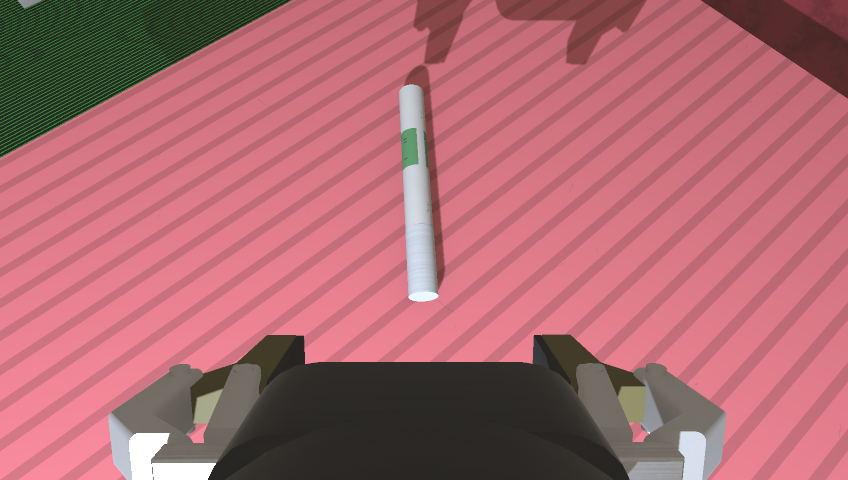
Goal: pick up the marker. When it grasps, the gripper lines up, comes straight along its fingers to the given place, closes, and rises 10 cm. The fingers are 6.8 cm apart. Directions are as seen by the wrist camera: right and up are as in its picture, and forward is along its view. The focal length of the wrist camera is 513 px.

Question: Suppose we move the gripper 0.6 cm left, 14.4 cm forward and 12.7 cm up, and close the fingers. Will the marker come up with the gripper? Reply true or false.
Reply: false

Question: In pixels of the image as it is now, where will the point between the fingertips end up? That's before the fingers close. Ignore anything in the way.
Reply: (410, 77)

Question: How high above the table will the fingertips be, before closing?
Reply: 4.2 cm

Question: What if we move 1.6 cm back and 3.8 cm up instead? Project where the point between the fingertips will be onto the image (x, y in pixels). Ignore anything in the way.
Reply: (418, 220)

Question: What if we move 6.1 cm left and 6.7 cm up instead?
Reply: (215, 125)

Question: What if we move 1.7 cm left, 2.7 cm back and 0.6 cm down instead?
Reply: (347, 396)

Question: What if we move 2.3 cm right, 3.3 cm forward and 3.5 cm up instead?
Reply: (483, 233)
